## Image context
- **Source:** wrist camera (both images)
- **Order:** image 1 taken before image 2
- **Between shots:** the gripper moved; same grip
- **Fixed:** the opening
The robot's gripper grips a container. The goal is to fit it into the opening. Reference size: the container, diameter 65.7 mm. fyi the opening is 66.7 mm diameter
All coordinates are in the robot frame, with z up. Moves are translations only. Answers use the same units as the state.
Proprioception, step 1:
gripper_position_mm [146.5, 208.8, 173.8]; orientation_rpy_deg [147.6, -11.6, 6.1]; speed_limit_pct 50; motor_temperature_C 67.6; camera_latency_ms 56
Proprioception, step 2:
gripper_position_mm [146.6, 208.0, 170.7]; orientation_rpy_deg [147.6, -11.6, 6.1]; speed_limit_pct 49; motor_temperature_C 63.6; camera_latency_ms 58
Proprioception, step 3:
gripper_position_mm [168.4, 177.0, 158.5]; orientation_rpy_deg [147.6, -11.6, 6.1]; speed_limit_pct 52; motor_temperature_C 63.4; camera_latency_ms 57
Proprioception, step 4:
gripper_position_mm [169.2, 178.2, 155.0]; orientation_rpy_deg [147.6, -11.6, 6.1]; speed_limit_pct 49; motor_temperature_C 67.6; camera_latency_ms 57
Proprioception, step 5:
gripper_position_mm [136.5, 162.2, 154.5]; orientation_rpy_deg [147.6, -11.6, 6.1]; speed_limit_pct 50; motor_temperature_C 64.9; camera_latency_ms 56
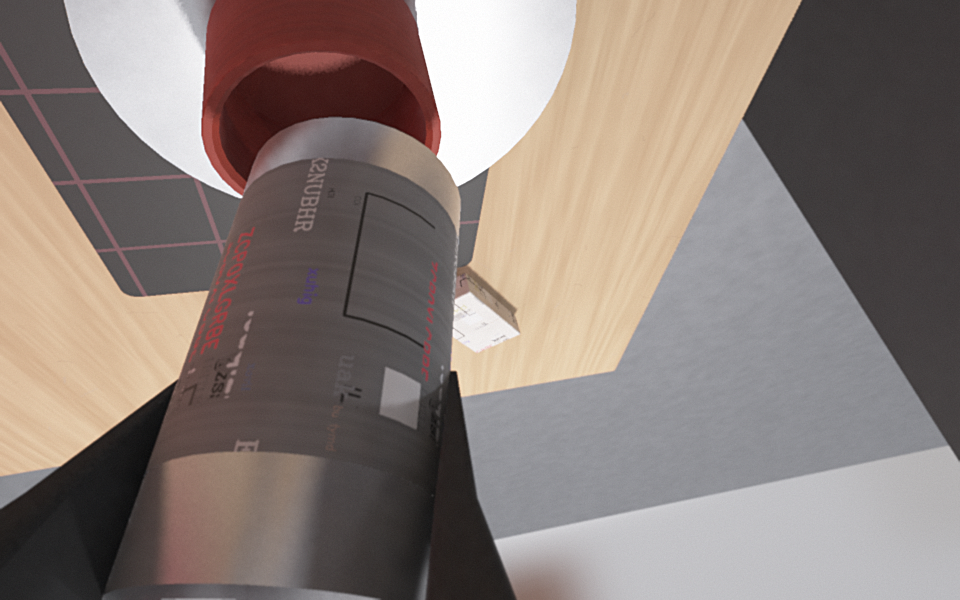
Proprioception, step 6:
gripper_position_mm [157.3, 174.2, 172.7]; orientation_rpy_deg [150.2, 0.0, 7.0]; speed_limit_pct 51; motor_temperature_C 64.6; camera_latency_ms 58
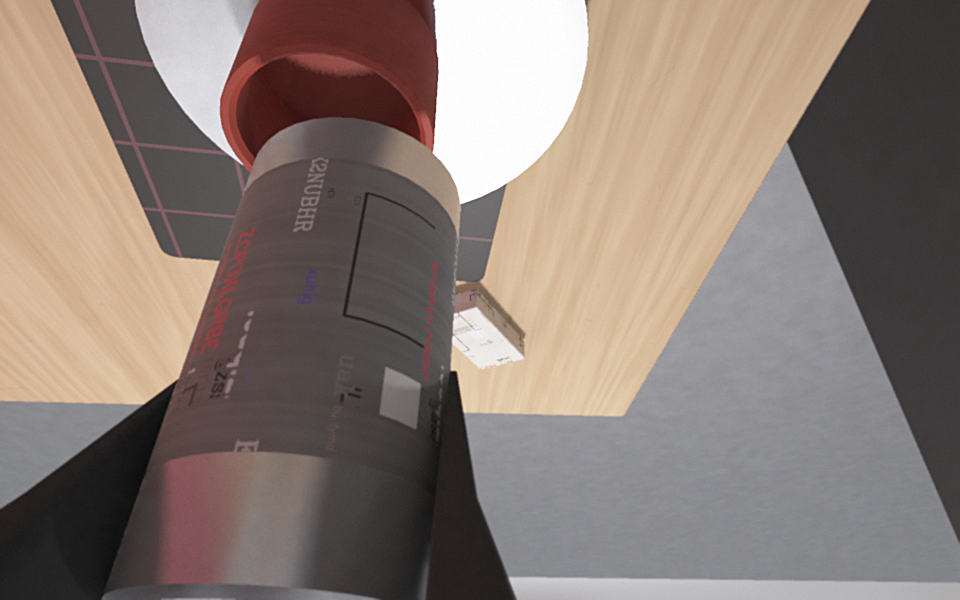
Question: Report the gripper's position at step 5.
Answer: [136.5, 162.2, 154.5]
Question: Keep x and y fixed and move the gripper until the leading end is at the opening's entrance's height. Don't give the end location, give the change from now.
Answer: [0.0, 0.0, -37.3]
